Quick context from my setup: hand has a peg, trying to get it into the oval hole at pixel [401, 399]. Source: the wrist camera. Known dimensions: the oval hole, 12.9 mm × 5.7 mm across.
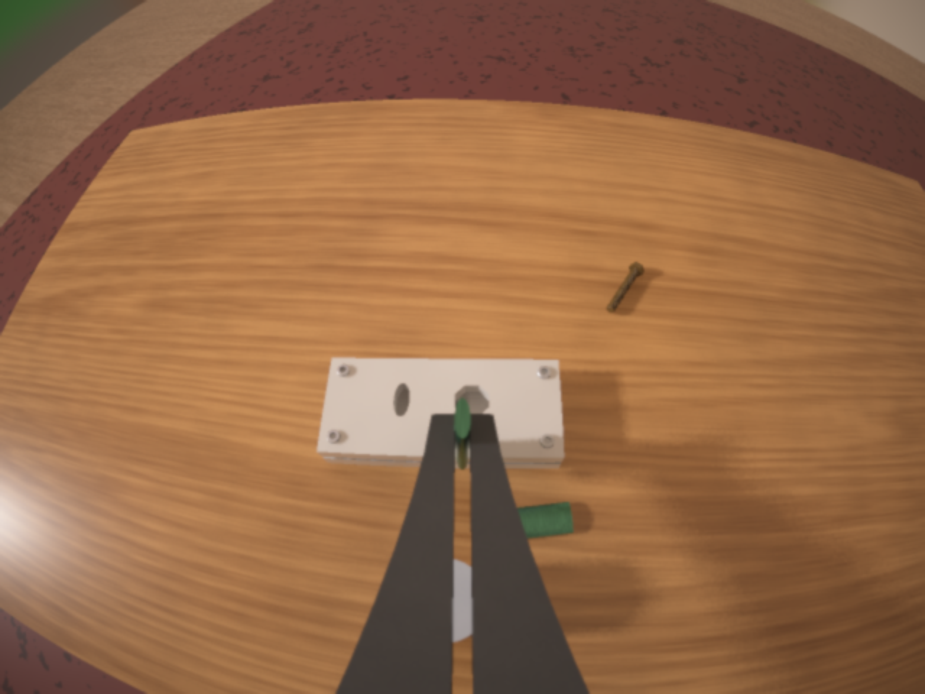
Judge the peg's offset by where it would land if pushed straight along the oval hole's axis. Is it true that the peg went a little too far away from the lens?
No
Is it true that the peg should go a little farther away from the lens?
Yes
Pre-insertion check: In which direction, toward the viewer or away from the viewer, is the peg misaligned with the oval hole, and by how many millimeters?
Toward the viewer, 26 mm
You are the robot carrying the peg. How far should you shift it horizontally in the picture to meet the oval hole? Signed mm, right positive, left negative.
-15 mm
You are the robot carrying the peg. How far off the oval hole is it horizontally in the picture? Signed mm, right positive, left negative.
+15 mm
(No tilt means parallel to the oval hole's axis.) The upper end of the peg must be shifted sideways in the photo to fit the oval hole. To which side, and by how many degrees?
Left, 2.1°
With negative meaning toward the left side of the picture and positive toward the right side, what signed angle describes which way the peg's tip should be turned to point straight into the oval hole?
+2.1°
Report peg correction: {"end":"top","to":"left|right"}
{"end":"top","to":"left"}
